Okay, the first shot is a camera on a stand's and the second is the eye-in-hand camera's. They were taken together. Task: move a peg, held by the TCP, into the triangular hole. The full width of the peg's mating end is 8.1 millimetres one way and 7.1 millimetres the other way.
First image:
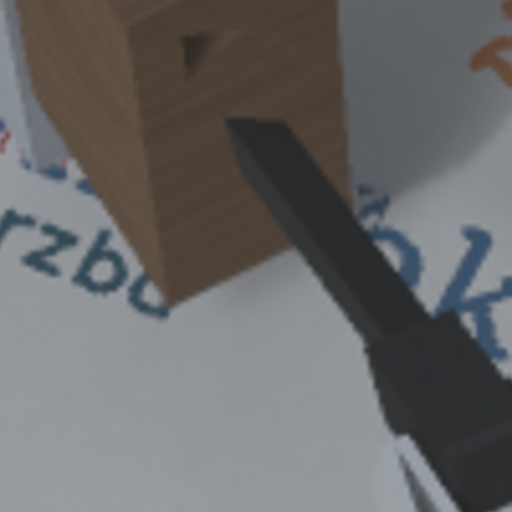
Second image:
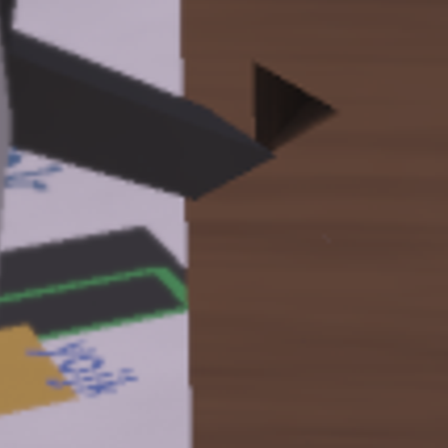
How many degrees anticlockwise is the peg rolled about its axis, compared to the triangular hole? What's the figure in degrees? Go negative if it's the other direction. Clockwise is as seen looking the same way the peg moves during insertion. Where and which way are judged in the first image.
0
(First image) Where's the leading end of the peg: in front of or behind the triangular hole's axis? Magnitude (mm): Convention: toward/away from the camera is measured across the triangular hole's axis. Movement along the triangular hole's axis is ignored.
0.5 mm in front
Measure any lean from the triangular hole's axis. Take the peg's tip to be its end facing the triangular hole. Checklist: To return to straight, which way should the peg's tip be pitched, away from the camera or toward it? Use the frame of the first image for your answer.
The tip should be pitched 25° toward the camera.
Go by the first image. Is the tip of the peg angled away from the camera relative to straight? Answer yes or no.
yes
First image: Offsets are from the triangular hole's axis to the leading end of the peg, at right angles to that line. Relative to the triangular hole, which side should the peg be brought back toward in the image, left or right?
Right
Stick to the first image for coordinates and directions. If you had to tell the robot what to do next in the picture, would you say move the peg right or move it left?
I'd say move it right.
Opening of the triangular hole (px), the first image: (204, 48)
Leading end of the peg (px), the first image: (248, 135)
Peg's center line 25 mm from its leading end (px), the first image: (322, 235)
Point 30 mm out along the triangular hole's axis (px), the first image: (325, 232)
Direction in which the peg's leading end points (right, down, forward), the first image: [-0.39, -0.60, 0.70]
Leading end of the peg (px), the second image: (227, 154)
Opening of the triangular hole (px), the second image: (283, 111)
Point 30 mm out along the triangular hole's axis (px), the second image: (185, 221)
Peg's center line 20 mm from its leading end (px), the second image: (140, 123)
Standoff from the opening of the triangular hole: 13.5 mm
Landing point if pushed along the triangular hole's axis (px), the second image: (268, 109)
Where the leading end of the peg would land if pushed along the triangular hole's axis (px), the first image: (194, 53)
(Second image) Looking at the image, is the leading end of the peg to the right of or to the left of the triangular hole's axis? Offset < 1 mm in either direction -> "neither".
Left
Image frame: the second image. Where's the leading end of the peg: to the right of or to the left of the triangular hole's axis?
Left
